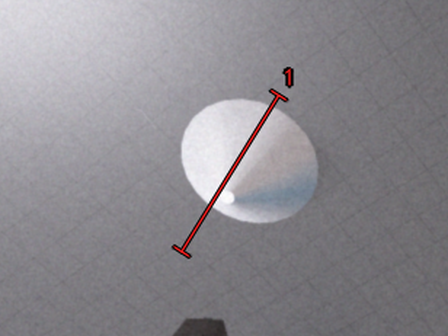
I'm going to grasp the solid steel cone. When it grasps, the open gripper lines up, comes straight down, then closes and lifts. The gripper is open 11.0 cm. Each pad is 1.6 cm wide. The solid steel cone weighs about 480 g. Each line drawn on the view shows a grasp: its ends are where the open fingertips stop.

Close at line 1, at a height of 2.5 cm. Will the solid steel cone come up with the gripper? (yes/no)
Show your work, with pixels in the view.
Open fingertips: (181, 251) and (278, 95)
Way in: clear.
The fingers overlap it by 1.4 cm from their tips.
They meet a corner or a slope.
That's too steep for friction to hold.
Answer: no
